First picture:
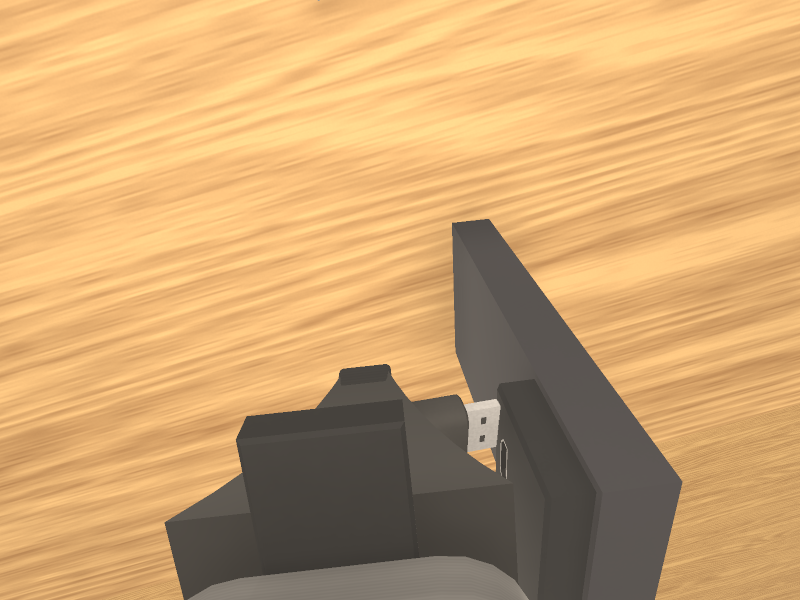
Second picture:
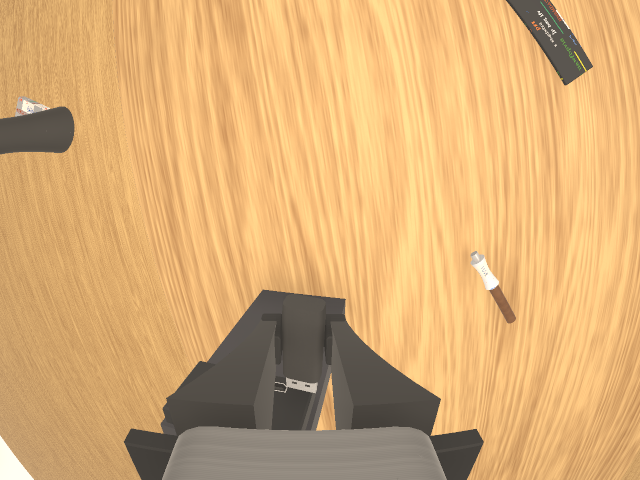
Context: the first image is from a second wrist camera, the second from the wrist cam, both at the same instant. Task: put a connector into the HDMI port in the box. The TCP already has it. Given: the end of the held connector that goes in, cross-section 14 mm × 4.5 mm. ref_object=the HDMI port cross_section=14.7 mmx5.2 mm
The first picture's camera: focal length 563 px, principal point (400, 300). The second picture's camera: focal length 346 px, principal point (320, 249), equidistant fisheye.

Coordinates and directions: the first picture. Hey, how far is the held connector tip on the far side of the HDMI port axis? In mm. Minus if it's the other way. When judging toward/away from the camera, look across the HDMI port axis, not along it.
-10

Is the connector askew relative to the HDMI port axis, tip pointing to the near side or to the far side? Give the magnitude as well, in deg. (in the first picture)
Far side, 6 deg

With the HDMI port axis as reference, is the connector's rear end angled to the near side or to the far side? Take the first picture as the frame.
Near side

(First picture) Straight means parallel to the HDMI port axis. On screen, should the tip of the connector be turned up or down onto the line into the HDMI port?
down

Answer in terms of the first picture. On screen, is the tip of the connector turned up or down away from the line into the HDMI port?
up

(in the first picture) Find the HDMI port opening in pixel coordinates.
(503, 463)

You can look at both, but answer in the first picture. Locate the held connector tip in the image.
(495, 420)

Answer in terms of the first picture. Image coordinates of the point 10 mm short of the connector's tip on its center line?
(458, 427)

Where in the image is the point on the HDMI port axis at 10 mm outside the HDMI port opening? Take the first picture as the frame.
(467, 468)

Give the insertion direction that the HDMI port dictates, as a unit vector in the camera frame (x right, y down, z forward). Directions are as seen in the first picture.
[0.99, -0.11, 0.07]

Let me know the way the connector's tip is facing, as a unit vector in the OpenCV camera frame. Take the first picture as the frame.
[0.97, -0.13, 0.18]

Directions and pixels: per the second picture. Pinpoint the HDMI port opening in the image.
(271, 385)

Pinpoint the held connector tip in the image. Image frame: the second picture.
(302, 386)

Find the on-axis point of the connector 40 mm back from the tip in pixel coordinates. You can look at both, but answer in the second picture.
(303, 319)

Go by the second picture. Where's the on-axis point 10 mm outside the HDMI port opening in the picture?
(270, 369)

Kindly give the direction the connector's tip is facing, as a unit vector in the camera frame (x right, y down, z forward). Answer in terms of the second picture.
[-0.05, 0.90, 0.43]

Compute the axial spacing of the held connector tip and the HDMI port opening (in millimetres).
2 mm

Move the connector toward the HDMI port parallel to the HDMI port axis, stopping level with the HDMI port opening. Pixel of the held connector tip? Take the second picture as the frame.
(302, 390)

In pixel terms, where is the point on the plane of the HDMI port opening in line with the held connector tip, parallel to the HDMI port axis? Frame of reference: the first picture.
(504, 419)
